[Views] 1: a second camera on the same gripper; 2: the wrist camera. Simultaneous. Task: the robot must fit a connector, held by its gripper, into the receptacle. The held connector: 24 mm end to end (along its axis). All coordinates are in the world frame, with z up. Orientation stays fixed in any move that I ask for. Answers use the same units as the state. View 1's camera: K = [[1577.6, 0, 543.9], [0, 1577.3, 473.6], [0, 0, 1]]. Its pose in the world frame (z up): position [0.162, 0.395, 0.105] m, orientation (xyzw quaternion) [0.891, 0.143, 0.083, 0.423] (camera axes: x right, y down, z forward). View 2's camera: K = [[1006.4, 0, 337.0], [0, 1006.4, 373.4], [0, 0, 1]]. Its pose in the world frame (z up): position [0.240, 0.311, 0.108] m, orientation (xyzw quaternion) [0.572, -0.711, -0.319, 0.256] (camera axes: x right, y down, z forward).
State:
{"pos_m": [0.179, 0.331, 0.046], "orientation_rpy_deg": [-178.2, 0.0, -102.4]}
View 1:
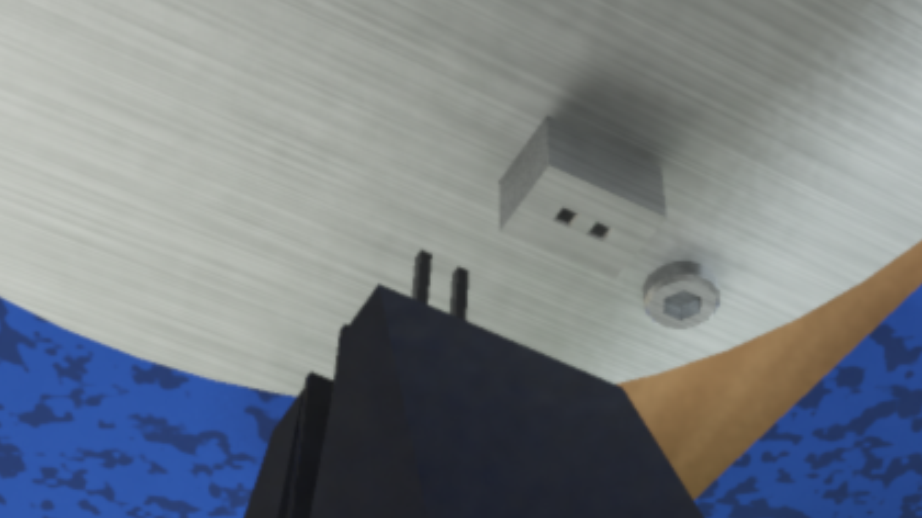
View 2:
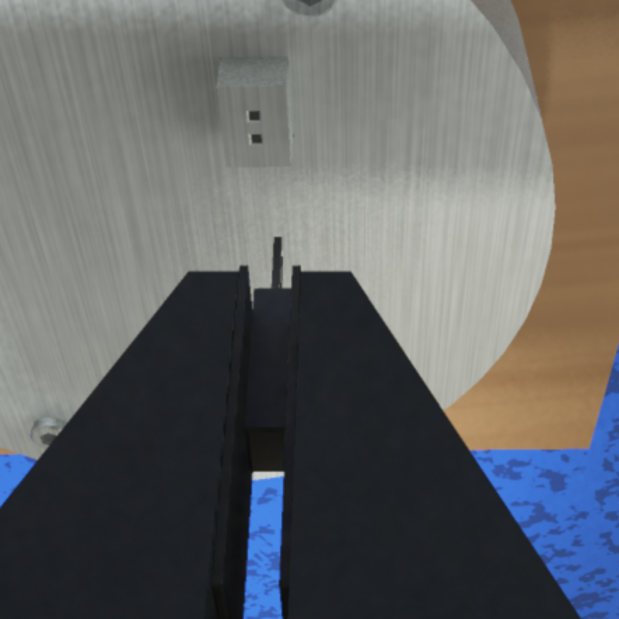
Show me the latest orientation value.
[-178.2, 0.0, -102.4]

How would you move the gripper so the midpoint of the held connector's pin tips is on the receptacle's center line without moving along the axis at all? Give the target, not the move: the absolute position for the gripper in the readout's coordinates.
[0.188, 0.331, 0.046]
